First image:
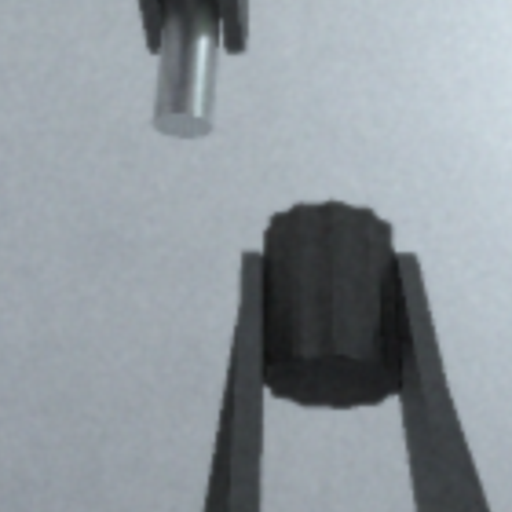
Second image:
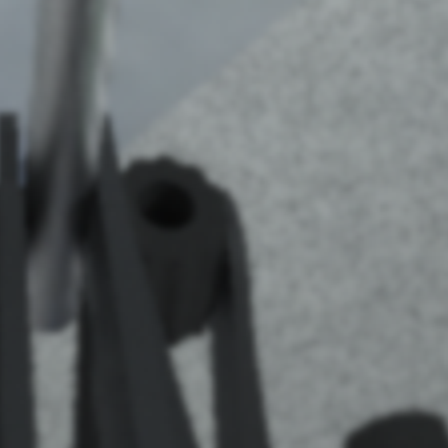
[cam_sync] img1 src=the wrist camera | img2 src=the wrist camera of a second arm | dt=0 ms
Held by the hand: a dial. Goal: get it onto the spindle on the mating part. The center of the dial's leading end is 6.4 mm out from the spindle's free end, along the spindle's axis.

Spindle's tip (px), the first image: (182, 126)
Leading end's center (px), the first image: (328, 232)
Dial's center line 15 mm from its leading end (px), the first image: (330, 370)
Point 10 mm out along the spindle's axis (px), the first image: (175, 219)
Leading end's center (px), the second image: (166, 204)
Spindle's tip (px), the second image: (46, 301)
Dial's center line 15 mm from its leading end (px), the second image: (157, 285)
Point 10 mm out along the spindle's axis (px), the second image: (42, 343)
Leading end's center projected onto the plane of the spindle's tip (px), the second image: (172, 176)
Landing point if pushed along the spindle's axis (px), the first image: (327, 177)

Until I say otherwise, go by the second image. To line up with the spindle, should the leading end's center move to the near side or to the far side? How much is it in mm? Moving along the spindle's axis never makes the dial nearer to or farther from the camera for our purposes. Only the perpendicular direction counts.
Near side, 17.9 mm

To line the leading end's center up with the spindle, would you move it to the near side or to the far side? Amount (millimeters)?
Near side, 17.9 mm

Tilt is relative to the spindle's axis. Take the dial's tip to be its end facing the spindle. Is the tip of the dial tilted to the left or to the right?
The tip is tilted to the left.

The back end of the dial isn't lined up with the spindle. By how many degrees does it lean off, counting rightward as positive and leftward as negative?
+3°

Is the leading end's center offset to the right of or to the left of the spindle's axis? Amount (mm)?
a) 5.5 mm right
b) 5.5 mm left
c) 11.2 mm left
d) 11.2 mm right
d

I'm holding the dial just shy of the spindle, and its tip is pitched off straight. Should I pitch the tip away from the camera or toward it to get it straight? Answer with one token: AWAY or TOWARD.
TOWARD
